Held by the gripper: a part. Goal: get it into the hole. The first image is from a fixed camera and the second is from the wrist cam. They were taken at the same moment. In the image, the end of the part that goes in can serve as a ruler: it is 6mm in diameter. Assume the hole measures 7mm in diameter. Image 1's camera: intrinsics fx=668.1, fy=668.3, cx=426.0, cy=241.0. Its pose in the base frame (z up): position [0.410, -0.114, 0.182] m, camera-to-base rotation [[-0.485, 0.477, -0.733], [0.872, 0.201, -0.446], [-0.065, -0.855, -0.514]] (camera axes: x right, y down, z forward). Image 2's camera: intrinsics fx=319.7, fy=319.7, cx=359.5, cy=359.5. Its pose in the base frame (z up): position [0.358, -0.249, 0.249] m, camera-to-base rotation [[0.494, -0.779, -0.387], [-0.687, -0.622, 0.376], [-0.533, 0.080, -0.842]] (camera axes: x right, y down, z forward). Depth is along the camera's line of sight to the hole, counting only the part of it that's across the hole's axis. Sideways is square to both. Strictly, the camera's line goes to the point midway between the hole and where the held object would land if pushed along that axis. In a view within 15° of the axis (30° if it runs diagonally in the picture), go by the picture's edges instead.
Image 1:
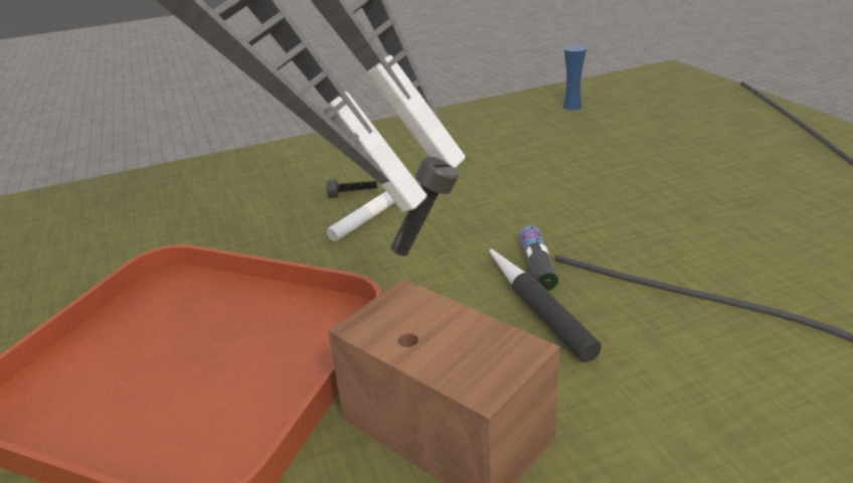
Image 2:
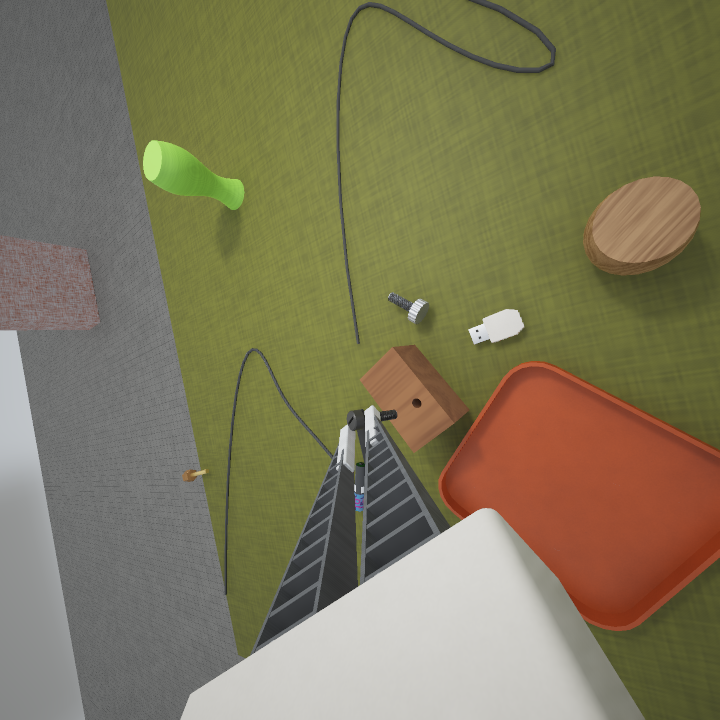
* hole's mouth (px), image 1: [408, 340]
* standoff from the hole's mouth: 35 mm
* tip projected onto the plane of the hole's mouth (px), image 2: [416, 403]
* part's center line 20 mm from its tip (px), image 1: [426, 196]

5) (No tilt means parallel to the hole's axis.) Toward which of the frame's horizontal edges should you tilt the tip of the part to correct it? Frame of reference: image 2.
Toward the top edge
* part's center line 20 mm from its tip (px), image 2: [366, 418]
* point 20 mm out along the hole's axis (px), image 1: [403, 290]
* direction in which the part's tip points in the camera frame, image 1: [-0.42, 0.80, 0.42]
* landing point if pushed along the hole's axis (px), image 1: [408, 340]
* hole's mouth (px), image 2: [416, 403]

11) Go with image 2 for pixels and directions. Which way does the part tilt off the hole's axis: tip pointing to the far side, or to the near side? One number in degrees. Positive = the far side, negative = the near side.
-25
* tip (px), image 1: [399, 250]
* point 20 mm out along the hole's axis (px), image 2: [404, 409]
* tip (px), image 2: [394, 414]

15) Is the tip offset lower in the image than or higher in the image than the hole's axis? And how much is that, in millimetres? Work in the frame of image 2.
0 mm

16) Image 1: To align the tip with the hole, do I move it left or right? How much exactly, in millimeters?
0 mm
